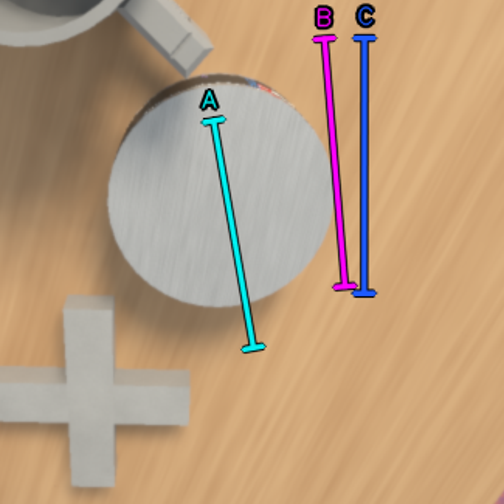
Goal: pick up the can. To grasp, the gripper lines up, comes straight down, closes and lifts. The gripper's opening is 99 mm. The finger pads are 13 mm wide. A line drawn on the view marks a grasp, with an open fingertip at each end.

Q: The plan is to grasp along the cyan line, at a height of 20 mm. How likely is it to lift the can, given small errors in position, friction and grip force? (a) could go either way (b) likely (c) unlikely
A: c
